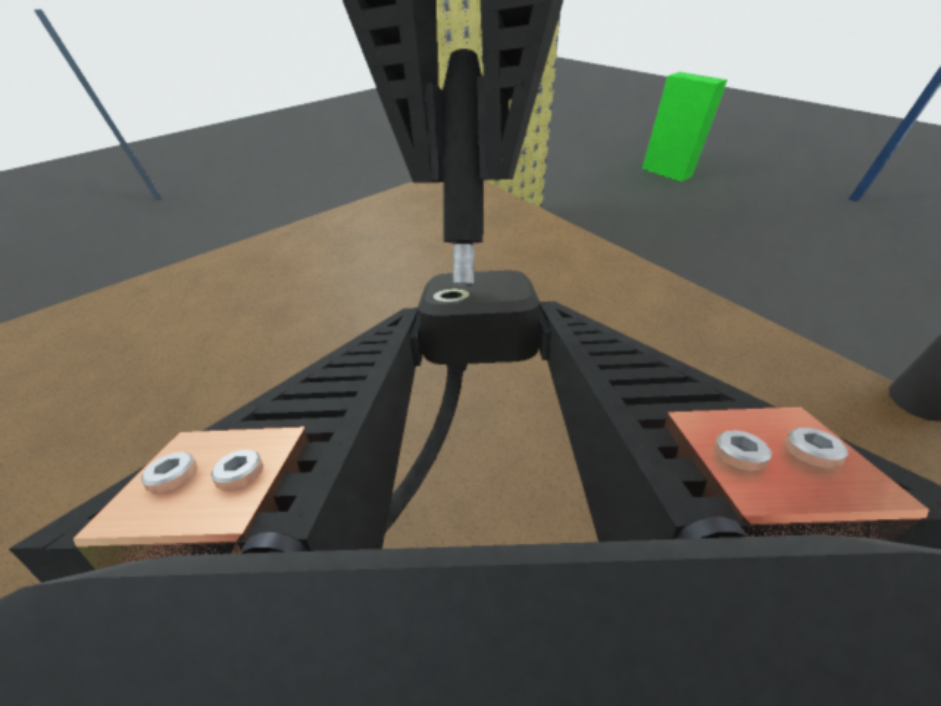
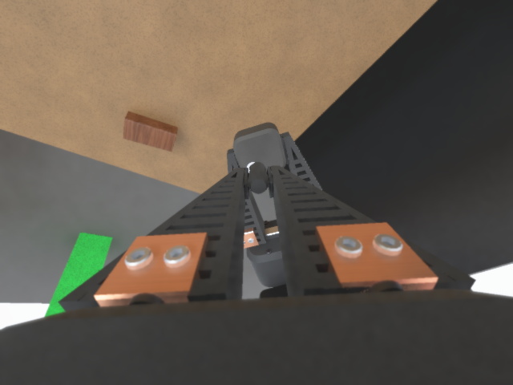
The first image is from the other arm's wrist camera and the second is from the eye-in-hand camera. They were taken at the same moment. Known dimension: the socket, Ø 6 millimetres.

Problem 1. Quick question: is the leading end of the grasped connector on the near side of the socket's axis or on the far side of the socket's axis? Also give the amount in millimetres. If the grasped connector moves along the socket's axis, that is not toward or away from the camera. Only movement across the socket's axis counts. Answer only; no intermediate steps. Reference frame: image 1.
Far side, 1 mm

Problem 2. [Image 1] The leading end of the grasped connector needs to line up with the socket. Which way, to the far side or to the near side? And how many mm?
Near side, 1 mm

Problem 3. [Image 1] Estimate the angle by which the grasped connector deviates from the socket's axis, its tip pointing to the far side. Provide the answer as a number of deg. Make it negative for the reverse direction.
-17.1
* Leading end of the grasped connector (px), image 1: (463, 285)
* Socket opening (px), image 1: (451, 295)
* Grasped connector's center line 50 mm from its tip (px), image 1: (463, 70)
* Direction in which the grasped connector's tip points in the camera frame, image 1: [-0.01, 0.98, 0.18]
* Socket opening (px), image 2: (253, 168)
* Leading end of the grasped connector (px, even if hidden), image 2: (257, 167)
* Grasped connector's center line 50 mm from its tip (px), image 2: (258, 185)
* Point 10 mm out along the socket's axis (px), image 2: (253, 175)
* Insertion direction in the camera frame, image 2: [-0.03, -0.55, 0.84]
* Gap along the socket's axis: 2 mm
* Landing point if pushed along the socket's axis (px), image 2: (257, 165)
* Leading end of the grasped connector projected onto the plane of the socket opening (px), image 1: (463, 293)
